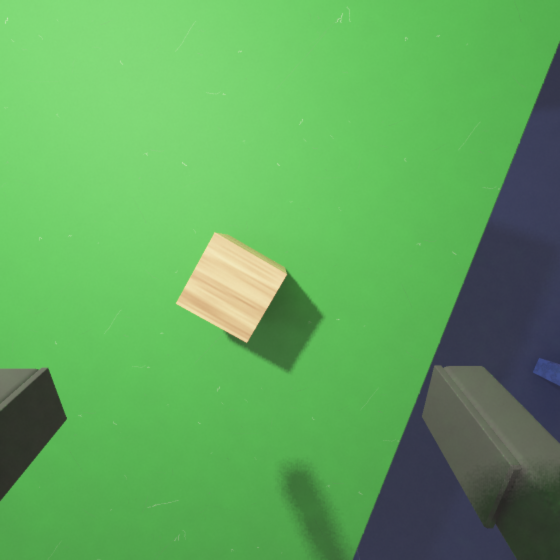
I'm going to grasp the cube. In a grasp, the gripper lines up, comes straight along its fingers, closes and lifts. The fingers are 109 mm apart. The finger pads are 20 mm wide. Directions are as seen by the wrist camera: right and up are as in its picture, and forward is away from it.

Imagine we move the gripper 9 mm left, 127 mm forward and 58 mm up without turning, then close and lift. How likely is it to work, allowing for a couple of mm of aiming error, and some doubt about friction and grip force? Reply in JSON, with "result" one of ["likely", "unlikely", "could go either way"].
{"result": "could go either way"}

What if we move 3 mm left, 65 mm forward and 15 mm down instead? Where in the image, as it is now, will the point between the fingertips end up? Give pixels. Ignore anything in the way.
(253, 373)

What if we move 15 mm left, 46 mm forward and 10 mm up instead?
(222, 332)

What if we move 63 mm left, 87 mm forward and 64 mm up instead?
(155, 228)

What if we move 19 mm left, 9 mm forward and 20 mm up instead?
(189, 319)
